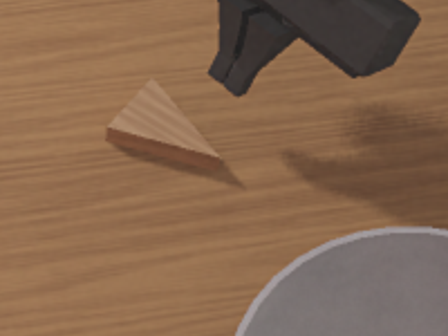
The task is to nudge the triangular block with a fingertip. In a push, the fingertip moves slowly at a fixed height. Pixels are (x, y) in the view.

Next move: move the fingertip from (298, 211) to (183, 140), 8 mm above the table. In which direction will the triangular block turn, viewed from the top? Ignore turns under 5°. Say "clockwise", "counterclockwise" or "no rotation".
no rotation

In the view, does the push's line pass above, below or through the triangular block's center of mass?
Through it

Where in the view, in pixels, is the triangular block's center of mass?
(158, 127)

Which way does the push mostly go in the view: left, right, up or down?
left
